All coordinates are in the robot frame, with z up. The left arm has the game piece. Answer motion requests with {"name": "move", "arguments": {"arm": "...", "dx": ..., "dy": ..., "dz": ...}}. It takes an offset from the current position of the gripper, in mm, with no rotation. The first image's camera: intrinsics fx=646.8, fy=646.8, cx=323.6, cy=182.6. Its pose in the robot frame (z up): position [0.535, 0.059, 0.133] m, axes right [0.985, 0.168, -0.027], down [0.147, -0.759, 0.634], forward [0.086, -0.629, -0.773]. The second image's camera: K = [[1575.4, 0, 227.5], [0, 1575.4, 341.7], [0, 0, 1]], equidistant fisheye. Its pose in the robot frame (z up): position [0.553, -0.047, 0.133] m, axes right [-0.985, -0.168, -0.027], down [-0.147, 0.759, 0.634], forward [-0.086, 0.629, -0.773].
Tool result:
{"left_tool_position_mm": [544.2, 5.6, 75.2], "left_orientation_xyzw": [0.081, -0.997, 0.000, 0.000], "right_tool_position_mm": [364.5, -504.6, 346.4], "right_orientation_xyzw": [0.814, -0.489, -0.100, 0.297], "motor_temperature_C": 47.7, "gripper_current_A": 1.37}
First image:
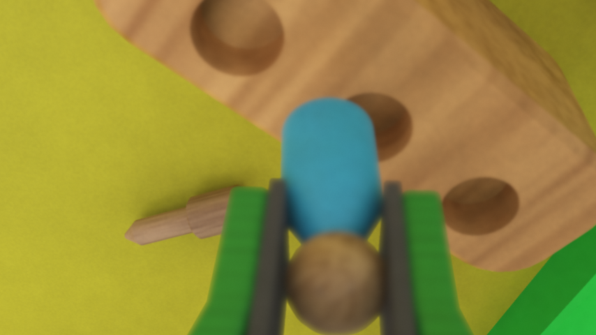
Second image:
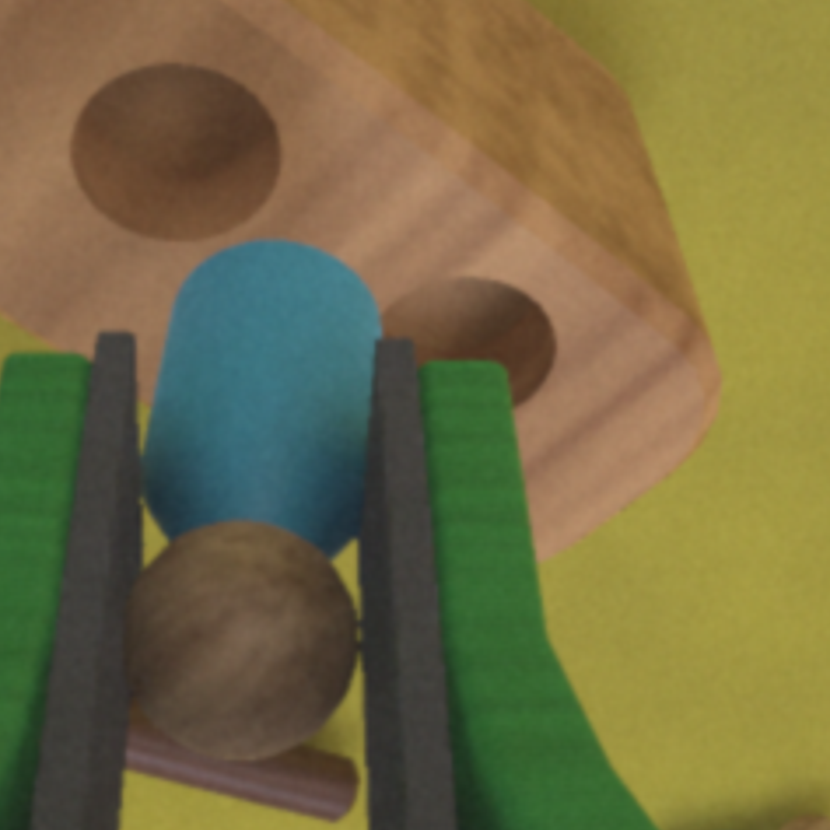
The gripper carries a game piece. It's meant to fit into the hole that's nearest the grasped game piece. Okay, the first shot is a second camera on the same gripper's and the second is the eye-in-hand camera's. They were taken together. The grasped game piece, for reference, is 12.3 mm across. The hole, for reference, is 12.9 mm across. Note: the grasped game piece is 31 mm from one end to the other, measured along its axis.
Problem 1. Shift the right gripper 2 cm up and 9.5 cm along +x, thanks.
{"name": "move", "arguments": {"arm": "right", "dx": 95.0, "dy": 0.0, "dz": 20.0}}
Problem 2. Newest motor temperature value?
47.7 C
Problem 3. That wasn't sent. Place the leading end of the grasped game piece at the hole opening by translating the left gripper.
{"name": "move", "arguments": {"arm": "left", "dx": 7.1, "dy": -4.6, "dz": -9.2}}
